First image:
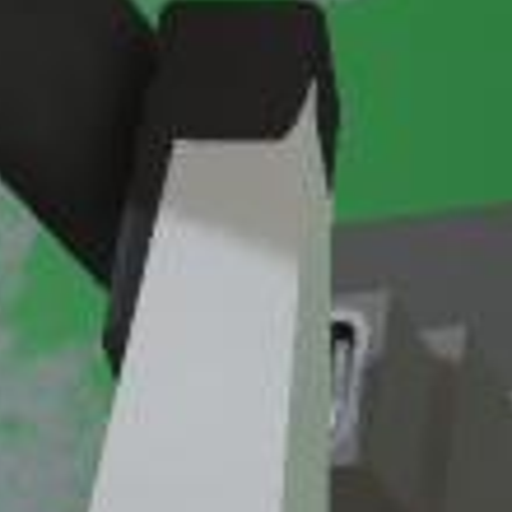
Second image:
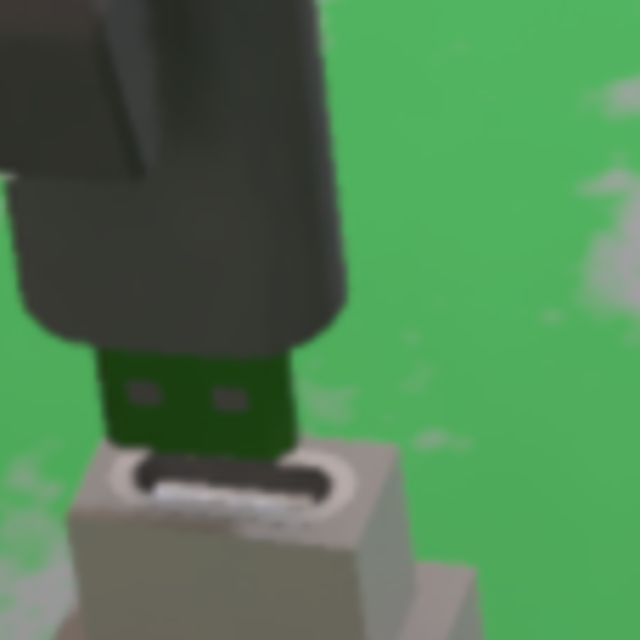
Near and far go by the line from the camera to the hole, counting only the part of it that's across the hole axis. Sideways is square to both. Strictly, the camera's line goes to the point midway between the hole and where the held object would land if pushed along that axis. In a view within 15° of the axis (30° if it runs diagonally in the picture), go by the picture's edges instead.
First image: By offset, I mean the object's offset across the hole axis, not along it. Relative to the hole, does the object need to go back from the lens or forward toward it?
Back from the lens, 1 mm.
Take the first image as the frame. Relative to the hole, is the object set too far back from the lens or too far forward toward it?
Too far forward toward the lens, 1 mm.
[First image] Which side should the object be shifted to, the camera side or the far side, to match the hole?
The far side, 1 mm.
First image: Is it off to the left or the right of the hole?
left
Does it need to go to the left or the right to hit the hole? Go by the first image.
right
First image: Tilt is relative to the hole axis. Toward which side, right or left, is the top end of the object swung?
left
